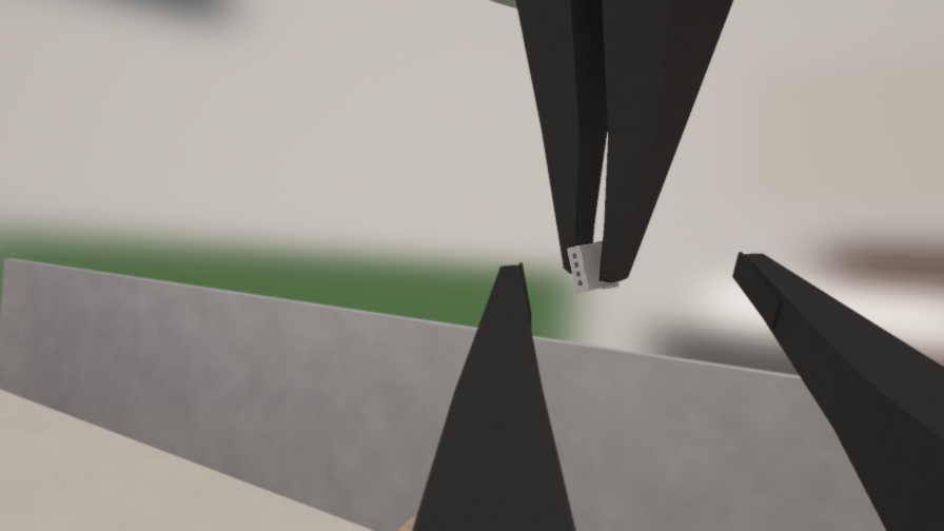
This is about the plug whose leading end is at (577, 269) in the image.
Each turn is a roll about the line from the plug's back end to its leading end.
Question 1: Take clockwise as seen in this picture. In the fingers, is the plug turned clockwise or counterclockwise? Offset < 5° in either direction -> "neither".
Counterclockwise
